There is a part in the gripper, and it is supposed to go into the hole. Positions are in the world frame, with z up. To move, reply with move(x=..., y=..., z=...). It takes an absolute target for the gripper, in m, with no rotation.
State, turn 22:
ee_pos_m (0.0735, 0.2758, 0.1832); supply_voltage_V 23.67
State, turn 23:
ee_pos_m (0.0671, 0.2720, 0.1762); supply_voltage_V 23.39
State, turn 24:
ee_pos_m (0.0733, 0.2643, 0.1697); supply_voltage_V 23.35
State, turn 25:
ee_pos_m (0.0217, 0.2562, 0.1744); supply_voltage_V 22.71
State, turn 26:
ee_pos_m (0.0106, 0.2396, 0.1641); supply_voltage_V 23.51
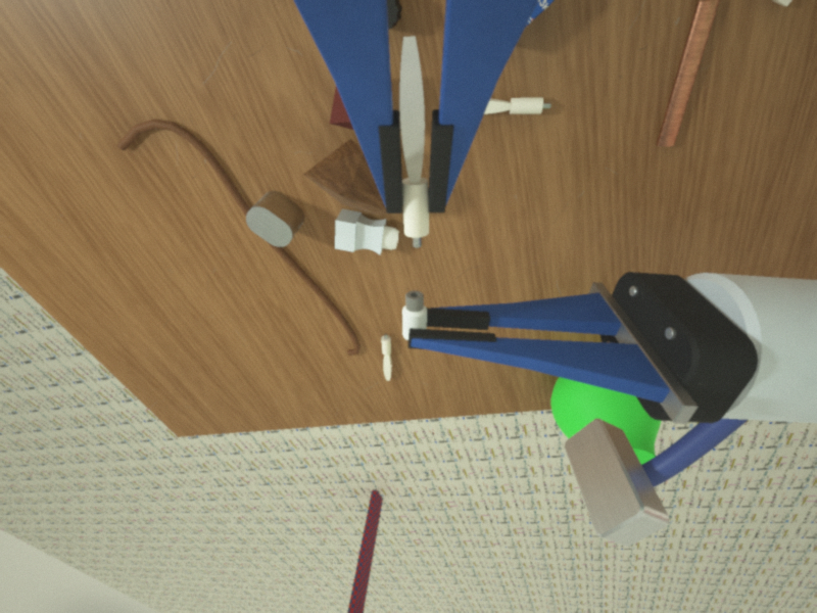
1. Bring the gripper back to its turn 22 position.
move(x=0.0735, y=0.2758, z=0.1832)
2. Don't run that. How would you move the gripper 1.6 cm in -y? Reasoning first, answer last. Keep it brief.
Now at (0.0106, 0.2396, 0.1641)
Move by (0.0000, -0.0160, 0.0000)
x: 0.0106 + 0.0000 = 0.0106
y: 0.2396 - 0.0160 = 0.2236
z: 0.1641 + 0.0000 = 0.1641
=> move(x=0.0106, y=0.2236, z=0.1641)
